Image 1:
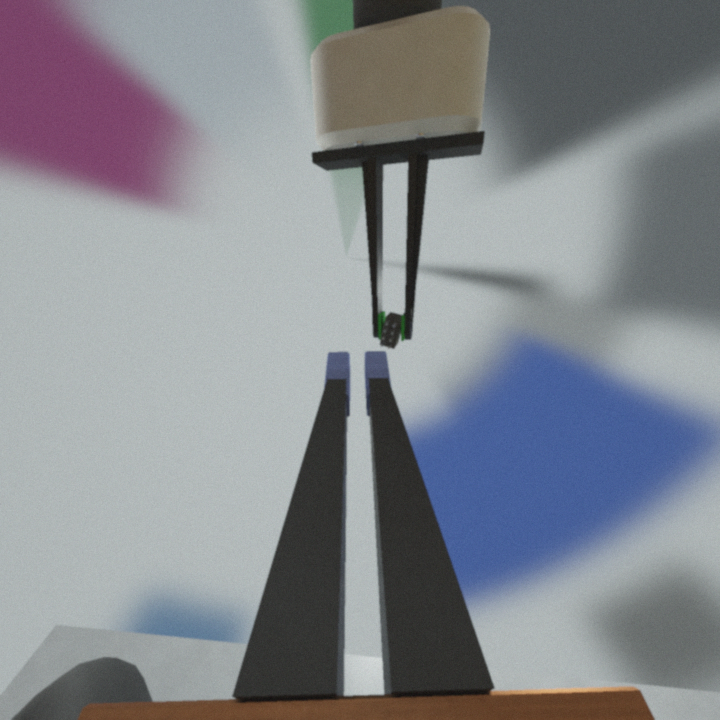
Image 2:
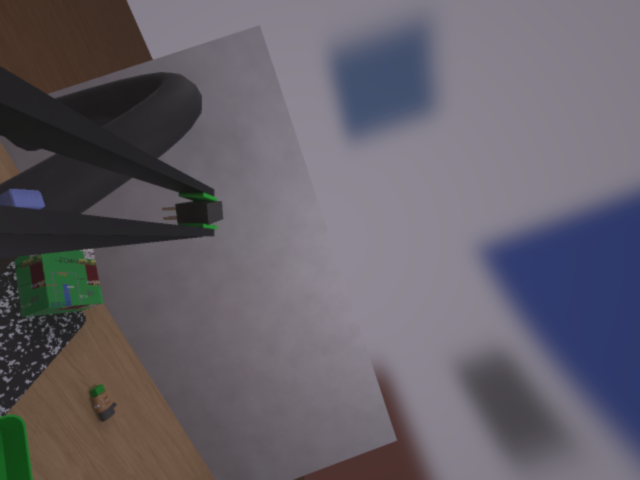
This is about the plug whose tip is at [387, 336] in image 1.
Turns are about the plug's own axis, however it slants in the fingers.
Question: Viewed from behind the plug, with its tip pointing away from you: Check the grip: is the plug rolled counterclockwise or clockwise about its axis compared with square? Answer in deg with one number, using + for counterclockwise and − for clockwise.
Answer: 13

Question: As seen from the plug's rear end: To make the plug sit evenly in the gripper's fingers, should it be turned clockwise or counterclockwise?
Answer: clockwise

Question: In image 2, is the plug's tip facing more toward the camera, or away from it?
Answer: away
